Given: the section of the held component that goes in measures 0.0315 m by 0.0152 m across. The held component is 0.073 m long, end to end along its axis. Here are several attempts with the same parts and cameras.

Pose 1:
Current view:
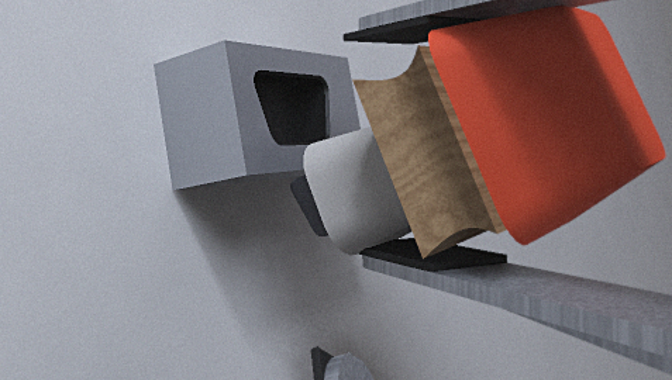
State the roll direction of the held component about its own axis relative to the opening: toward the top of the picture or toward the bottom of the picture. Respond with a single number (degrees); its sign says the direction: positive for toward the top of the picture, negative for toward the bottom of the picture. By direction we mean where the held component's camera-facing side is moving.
-2
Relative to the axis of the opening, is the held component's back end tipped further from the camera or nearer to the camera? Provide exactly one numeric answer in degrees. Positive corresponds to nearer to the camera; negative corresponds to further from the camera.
1
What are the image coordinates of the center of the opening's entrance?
(297, 108)
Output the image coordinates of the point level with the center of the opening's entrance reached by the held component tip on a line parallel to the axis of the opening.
(318, 205)
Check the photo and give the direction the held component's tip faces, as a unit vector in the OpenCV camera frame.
[-0.73, 0.39, 0.56]

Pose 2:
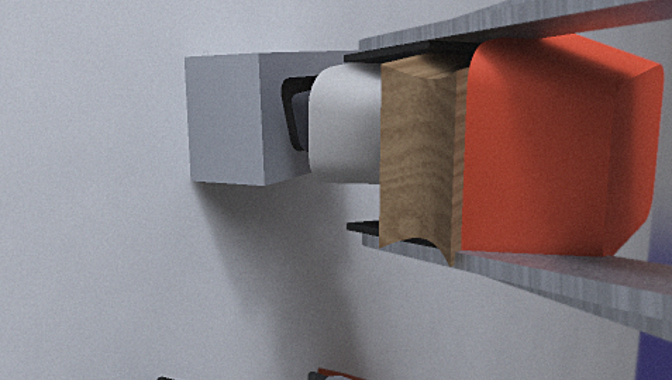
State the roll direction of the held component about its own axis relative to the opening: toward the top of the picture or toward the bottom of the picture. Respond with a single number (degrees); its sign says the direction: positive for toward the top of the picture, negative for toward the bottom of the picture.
-6
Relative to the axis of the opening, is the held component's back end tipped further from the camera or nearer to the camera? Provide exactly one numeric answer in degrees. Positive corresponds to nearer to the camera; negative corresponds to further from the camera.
5
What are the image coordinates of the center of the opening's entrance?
(318, 111)
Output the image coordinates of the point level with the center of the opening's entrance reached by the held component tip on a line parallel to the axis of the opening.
(306, 113)
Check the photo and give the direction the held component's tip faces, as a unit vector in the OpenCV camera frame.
[-0.76, -0.12, 0.64]

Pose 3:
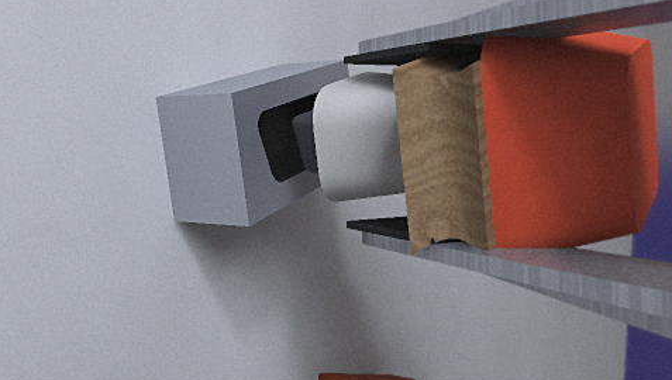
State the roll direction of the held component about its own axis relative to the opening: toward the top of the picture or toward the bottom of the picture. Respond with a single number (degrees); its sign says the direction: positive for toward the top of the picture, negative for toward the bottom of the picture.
0
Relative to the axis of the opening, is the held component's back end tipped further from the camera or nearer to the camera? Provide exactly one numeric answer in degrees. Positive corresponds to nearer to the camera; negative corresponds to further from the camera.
0
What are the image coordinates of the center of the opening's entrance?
(298, 136)
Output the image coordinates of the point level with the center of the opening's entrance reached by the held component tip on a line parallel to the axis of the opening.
(297, 134)
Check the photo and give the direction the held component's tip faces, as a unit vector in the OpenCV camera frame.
[-0.83, 0.02, 0.56]

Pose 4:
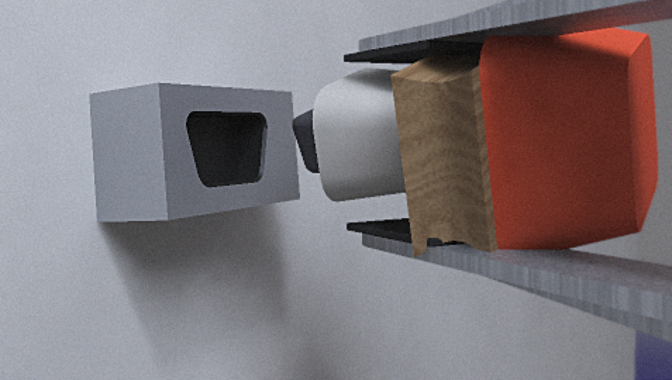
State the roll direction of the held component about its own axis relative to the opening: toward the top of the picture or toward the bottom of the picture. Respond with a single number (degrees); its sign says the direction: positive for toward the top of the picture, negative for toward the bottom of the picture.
-15
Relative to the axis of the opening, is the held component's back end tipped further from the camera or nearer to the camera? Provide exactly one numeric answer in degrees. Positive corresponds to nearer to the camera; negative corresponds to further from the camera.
0
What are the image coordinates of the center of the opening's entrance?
(231, 148)
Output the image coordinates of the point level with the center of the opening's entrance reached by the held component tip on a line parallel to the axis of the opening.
(252, 139)
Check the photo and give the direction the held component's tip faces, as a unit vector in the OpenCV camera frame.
[-0.83, 0.02, 0.56]

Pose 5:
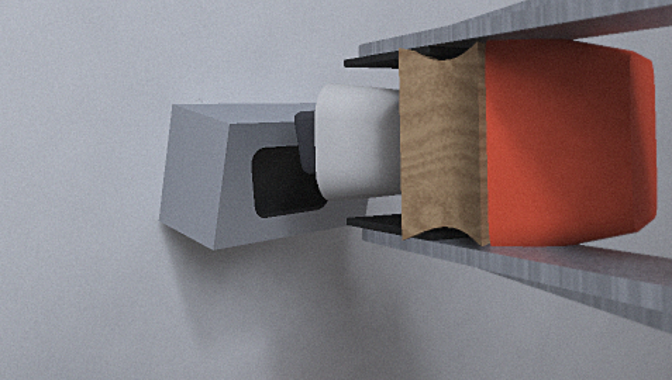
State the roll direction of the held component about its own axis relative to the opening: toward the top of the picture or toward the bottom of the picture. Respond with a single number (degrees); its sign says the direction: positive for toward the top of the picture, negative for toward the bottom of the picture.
3
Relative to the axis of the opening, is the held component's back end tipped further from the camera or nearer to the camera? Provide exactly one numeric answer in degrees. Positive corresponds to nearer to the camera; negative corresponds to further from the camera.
-9
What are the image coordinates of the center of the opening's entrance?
(297, 179)
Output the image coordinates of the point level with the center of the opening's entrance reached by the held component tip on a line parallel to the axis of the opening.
(301, 134)
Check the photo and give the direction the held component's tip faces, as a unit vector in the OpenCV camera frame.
[-0.83, 0.02, 0.56]

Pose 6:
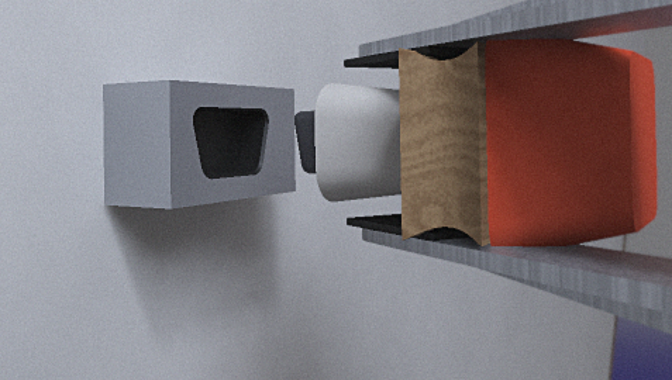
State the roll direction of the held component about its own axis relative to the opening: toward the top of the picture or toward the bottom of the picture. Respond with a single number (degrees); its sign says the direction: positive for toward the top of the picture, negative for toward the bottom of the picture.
0
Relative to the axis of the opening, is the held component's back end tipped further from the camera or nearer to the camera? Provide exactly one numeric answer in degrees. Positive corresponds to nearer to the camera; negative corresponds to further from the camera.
0
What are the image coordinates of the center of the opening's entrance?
(233, 142)
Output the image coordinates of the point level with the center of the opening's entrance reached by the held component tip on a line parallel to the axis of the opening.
(233, 142)
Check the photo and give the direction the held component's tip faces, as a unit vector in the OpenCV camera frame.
[-0.83, 0.02, 0.56]

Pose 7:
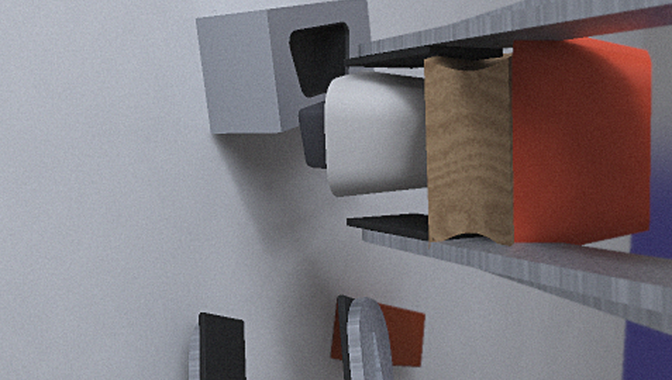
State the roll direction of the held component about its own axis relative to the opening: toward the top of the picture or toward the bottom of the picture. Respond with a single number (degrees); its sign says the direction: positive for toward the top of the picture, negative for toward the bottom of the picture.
2
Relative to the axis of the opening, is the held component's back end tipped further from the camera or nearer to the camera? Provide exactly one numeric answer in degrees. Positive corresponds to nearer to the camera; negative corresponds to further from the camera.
-8
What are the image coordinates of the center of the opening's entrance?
(323, 59)
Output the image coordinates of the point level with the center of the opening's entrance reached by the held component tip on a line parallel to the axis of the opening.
(283, 130)
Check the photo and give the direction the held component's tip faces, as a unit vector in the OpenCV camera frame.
[-0.90, -0.01, 0.44]

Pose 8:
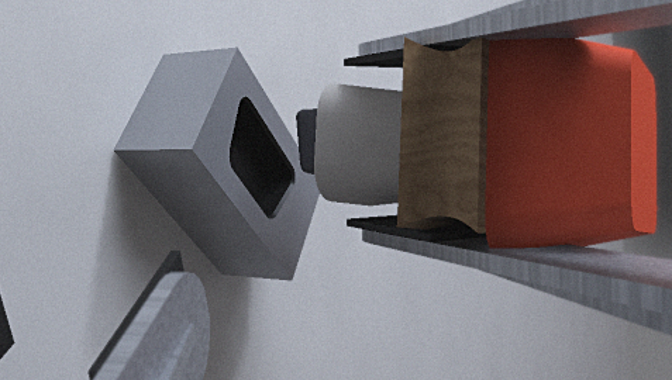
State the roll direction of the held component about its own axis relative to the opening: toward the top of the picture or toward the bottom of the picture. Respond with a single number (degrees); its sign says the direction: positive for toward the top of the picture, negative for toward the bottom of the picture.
-31
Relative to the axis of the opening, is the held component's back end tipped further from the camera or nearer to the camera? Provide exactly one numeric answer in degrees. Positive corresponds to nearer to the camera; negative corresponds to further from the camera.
3
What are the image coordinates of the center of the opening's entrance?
(261, 163)
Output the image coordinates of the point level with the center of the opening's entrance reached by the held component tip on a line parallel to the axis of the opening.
(272, 147)
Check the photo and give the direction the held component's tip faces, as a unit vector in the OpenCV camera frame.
[-0.83, 0.02, 0.56]
